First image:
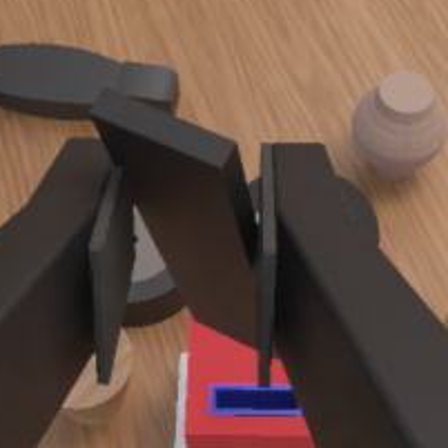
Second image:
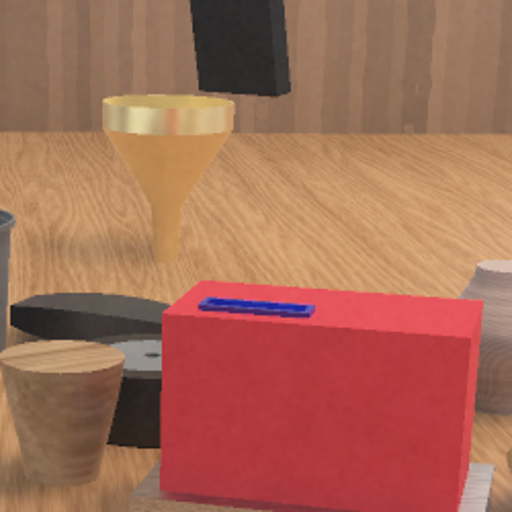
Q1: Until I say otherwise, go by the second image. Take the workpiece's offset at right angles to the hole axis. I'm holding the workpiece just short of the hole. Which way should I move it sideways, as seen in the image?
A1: Right.
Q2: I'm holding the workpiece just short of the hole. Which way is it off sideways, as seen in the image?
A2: Left.
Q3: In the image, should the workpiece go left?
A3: No
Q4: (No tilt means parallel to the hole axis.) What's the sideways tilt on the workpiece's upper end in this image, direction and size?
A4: Left, 7°
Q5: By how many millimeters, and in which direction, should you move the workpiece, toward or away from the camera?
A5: 1.1 mm away from the camera
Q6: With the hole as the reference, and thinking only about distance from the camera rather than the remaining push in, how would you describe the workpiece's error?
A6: Closer to the camera than the target
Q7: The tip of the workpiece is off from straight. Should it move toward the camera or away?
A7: toward
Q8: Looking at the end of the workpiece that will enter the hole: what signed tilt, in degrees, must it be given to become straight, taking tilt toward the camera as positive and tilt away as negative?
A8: 7°
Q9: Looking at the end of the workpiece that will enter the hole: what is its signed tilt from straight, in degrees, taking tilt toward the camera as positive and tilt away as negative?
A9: -7°
